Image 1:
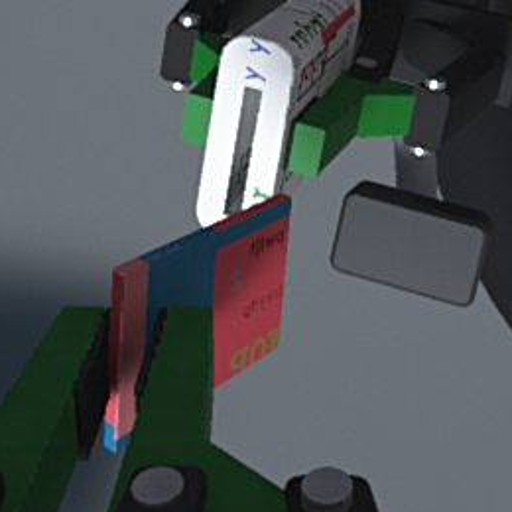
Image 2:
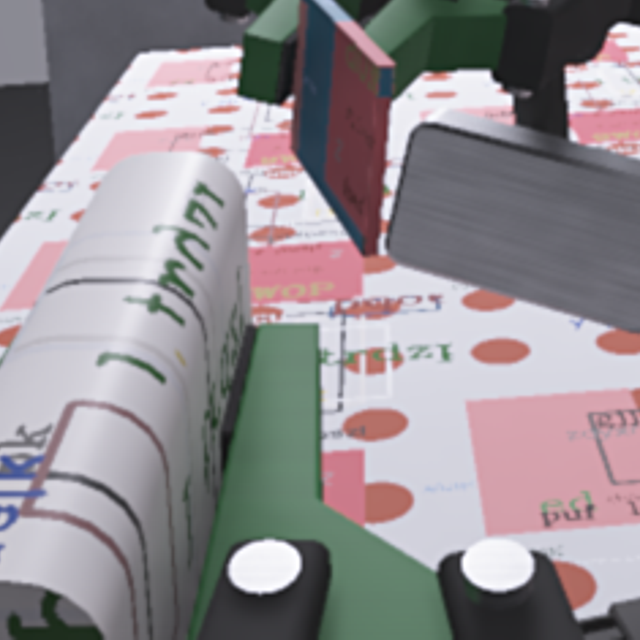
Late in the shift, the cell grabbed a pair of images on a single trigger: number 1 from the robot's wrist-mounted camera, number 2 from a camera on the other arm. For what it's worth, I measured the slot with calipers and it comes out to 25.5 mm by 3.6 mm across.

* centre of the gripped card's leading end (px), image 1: (280, 270)
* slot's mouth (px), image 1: (242, 153)
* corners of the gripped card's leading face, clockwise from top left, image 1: (281, 192), (292, 196), (279, 346), (268, 340)
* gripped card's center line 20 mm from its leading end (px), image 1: (184, 323)
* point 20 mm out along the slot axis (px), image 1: (200, 197)
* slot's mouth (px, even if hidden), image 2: (181, 324)
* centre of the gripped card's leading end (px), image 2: (379, 163)
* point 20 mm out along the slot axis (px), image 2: (215, 223)
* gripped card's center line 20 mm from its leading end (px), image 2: (327, 99)
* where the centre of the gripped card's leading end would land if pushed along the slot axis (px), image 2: (366, 303)
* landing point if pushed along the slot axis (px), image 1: (332, 189)

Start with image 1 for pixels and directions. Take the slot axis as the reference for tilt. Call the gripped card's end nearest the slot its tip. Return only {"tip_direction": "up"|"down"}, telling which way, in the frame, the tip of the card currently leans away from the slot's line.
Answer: {"tip_direction": "down"}

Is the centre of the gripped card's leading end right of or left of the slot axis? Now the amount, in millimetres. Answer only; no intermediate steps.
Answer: 16.7 mm right

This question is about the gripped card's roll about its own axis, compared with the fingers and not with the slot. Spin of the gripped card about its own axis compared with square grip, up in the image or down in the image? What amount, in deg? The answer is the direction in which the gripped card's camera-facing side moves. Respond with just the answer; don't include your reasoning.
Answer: 6.3 degrees down

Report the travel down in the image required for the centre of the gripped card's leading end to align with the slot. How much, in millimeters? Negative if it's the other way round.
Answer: -5.2

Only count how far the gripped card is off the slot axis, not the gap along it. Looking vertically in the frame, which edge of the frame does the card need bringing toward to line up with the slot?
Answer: The top edge

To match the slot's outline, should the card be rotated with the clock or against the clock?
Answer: with

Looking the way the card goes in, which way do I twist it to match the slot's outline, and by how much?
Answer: Clockwise, 5.7°

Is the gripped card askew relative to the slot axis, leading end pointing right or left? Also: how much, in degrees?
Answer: 21.4 degrees right

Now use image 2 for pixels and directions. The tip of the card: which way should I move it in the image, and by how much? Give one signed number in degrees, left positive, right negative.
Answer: 21.3°

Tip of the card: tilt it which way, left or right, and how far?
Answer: 21.3° to the left
